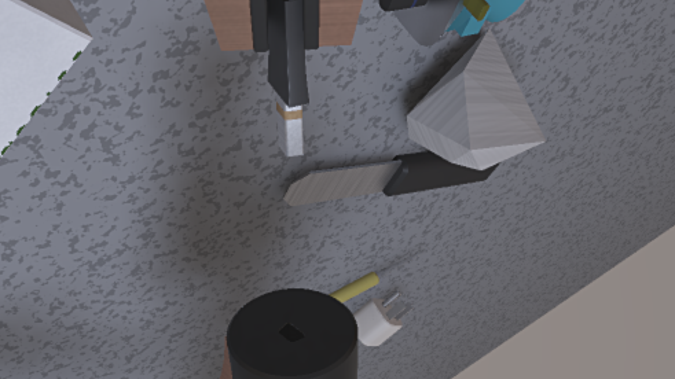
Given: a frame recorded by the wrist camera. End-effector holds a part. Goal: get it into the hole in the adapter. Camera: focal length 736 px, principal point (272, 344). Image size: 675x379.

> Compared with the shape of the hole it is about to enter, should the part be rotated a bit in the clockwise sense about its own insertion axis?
No
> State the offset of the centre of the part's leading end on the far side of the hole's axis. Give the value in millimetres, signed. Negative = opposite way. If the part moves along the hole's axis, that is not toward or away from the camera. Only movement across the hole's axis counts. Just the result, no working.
-3.0
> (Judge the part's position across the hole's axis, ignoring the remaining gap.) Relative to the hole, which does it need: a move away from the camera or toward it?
away
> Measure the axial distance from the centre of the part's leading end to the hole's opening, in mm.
48.8 mm
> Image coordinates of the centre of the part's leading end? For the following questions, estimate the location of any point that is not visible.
(290, 149)
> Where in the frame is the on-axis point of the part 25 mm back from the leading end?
(284, 7)
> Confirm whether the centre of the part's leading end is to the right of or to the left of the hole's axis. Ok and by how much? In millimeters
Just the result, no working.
Right, 2.5 mm
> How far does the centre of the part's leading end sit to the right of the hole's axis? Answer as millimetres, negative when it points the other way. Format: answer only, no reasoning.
2.5
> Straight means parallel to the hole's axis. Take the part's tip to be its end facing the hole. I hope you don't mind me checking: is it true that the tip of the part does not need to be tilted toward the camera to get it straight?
No
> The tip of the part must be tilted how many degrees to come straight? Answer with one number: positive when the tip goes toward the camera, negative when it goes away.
+2°
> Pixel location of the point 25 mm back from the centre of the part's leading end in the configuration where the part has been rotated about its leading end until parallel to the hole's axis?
(281, 5)
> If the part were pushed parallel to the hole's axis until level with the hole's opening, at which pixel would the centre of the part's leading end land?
(302, 341)
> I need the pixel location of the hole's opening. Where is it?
(290, 332)
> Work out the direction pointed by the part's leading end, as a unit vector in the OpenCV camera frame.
[0.05, 0.68, 0.73]
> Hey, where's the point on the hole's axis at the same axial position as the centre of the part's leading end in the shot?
(276, 141)
